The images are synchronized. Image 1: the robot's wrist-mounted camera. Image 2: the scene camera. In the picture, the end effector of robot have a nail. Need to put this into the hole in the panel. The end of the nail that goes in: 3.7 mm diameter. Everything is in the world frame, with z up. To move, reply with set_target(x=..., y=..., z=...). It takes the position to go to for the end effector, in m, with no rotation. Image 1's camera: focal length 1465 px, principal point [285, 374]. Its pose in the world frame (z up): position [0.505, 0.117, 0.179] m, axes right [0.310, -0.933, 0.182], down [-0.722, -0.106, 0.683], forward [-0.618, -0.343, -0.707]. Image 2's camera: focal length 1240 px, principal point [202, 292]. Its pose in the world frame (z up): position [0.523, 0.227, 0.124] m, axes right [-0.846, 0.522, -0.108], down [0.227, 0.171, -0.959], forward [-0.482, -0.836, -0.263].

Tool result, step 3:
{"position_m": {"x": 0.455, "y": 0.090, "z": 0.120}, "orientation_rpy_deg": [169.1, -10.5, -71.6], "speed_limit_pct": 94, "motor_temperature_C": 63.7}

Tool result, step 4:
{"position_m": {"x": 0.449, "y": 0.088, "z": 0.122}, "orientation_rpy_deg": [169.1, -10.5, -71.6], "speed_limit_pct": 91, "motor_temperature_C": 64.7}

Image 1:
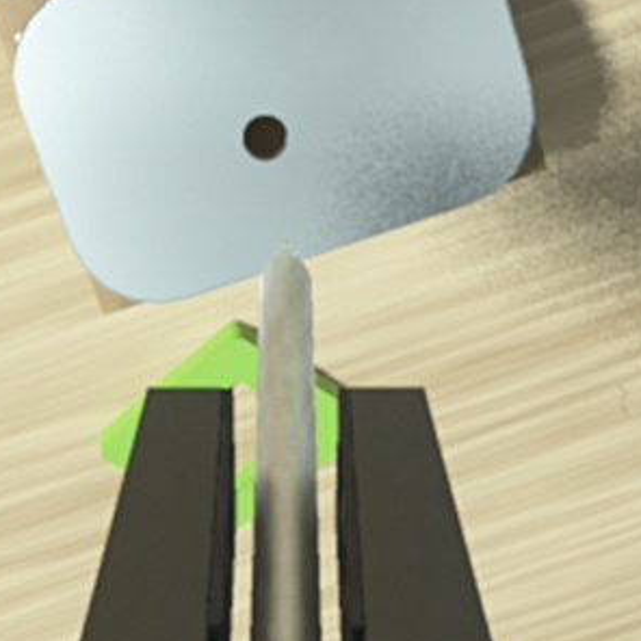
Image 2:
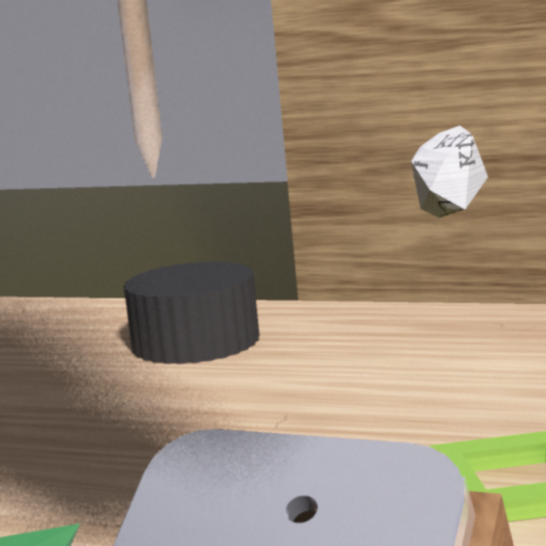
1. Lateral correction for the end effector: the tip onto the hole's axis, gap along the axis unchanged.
set_target(x=0.448, y=0.088, z=0.122)

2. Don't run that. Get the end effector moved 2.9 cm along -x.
set_target(x=0.420, y=0.088, z=0.122)
